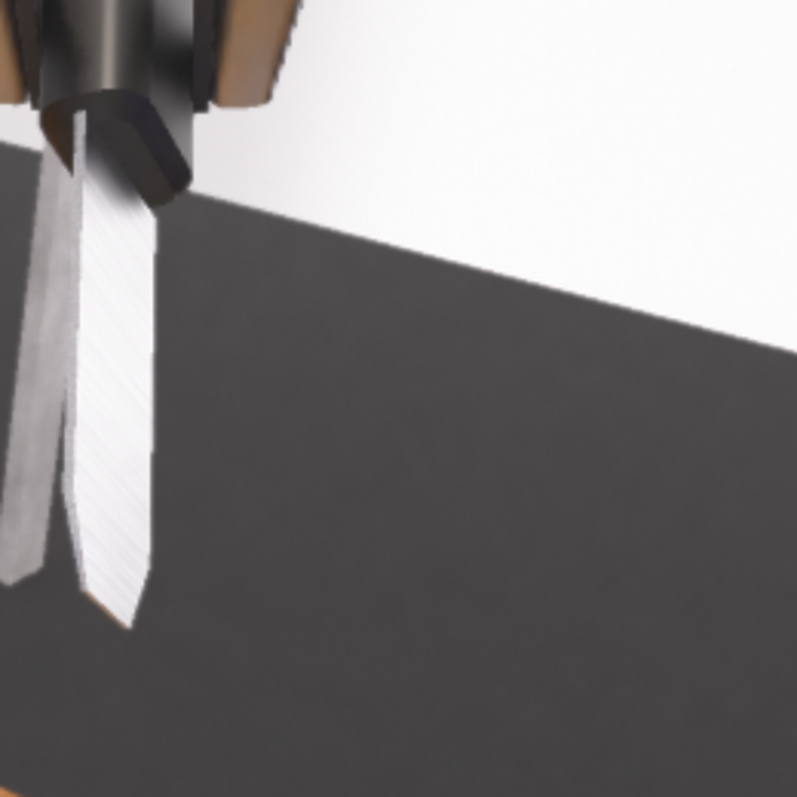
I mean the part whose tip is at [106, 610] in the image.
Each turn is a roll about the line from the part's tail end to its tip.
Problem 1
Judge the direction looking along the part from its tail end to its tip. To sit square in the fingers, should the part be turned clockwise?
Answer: no

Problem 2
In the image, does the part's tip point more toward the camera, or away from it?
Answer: toward

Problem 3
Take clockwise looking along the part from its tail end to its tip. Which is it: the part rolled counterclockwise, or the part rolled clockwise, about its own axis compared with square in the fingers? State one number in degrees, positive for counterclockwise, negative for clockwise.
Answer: -19
